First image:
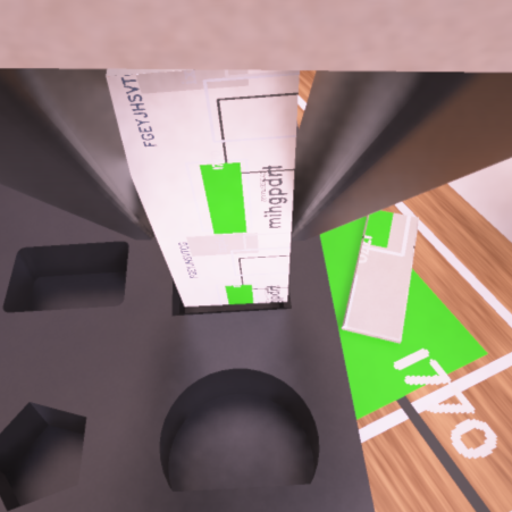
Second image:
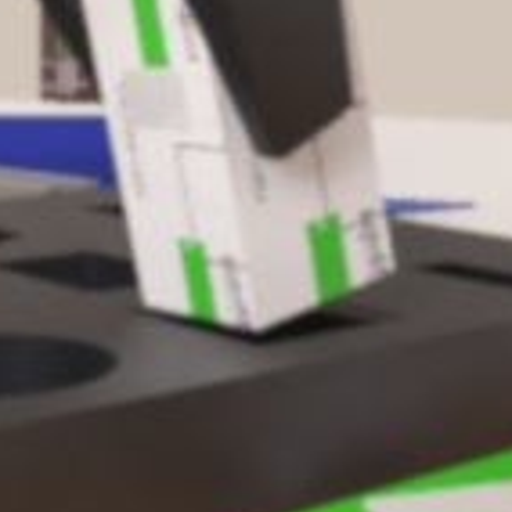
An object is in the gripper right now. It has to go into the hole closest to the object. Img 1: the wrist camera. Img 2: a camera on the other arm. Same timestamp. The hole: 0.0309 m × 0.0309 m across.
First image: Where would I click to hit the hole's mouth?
(229, 265)

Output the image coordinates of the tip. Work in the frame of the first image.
(234, 258)

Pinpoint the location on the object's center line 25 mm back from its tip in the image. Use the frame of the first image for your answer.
(227, 214)

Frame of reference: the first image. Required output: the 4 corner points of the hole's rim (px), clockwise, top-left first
(180, 231), (274, 225), (284, 303), (178, 309)

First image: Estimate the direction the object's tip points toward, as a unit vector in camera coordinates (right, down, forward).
[0.08, 0.43, 0.90]

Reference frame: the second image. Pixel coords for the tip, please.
(268, 287)

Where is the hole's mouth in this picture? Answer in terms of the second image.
(267, 313)

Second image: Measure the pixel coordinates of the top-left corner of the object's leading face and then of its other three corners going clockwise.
(145, 304), (278, 251), (393, 270), (257, 329)

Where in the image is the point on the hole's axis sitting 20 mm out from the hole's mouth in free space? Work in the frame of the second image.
(268, 195)

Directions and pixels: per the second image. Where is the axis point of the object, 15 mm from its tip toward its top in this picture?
(253, 201)

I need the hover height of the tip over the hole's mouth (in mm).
4.8 mm

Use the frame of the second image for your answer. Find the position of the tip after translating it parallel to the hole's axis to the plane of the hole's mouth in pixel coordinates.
(268, 316)

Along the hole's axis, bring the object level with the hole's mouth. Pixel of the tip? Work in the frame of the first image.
(235, 268)

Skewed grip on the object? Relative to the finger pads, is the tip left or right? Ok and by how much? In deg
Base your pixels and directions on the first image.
Right, 6°

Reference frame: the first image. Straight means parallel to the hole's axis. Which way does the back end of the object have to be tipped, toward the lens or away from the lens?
Away from the lens

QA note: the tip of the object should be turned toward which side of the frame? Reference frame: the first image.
Left

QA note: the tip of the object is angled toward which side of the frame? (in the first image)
Right

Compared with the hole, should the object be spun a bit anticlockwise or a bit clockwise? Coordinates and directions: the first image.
anticlockwise

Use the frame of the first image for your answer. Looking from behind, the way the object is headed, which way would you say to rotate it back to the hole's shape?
Counterclockwise.

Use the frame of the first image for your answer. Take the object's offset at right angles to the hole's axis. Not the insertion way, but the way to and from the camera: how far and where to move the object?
1.3 mm farther from the camera

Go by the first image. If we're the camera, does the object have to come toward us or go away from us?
away from us

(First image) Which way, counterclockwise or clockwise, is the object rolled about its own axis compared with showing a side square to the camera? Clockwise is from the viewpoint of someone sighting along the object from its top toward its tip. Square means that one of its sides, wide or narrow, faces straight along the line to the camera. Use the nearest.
Clockwise
